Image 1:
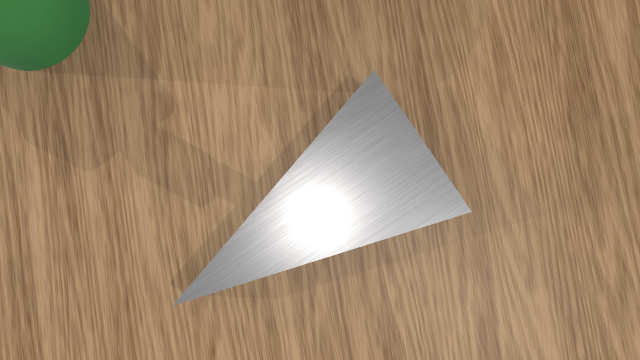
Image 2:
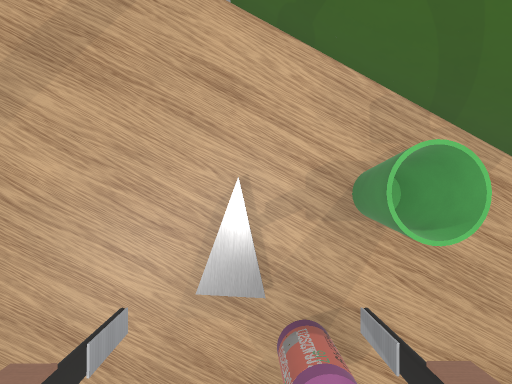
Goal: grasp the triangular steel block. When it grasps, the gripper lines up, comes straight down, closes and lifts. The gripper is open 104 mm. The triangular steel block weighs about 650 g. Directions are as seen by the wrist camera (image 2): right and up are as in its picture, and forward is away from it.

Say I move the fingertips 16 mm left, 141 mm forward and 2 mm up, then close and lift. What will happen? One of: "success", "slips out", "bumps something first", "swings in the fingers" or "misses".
misses

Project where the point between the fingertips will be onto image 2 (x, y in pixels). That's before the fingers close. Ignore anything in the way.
(232, 254)

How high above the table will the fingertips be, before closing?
31 mm

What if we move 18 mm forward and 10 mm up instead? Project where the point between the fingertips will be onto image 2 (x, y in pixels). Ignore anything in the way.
(246, 286)

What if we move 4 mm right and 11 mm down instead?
(254, 344)
